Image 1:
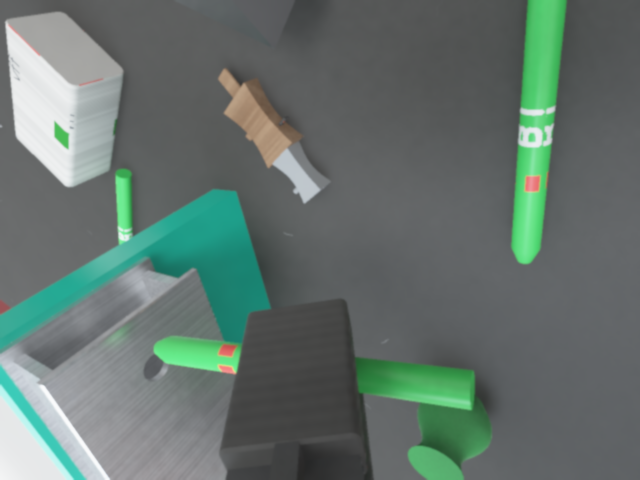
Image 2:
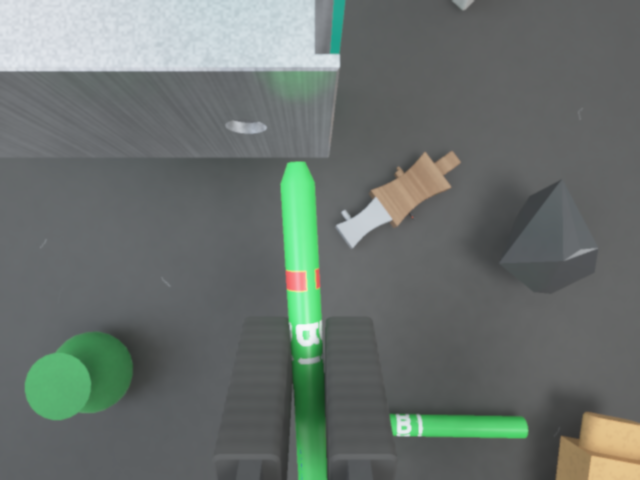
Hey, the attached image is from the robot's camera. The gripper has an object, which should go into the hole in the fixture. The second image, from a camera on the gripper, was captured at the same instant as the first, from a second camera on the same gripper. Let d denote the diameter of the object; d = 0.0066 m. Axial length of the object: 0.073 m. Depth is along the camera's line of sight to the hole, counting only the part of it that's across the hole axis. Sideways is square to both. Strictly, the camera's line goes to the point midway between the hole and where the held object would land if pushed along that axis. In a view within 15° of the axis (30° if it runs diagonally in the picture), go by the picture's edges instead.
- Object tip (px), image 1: (159, 347)
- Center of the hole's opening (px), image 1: (156, 367)
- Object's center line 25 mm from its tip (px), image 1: (242, 359)
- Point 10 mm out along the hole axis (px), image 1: (180, 378)
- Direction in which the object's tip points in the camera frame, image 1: [-0.90, 0.00, 0.44]
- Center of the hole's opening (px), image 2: (246, 126)
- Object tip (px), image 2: (296, 162)
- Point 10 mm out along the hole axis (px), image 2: (245, 177)
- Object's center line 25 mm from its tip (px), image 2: (303, 289)
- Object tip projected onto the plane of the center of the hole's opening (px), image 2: (296, 126)
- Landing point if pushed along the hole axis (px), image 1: (141, 340)

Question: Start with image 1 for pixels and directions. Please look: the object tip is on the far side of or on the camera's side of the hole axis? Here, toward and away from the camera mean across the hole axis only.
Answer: Camera's side

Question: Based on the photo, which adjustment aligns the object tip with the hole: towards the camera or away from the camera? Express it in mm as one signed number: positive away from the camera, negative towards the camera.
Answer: 9

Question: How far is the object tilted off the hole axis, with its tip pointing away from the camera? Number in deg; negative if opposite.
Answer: -3

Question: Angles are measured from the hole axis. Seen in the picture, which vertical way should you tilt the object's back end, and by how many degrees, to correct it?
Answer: Down, 11°

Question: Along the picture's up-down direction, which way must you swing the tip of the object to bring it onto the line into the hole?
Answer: Upward

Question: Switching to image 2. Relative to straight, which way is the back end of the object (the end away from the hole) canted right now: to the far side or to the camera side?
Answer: Far side

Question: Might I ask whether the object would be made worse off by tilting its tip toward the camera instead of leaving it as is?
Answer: Yes

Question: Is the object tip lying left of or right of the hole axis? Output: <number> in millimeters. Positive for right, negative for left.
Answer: 10

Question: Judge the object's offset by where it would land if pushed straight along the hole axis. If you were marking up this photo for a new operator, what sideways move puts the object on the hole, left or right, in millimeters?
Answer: Left, 10 mm
